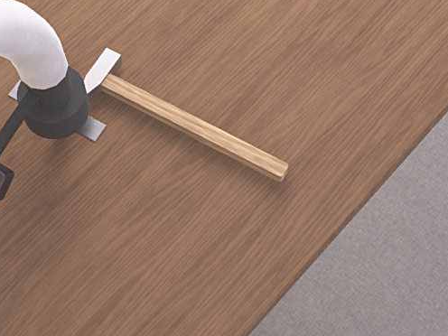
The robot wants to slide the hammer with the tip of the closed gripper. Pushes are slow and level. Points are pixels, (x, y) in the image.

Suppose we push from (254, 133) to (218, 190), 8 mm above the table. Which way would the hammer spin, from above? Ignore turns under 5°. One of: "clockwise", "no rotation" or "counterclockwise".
clockwise
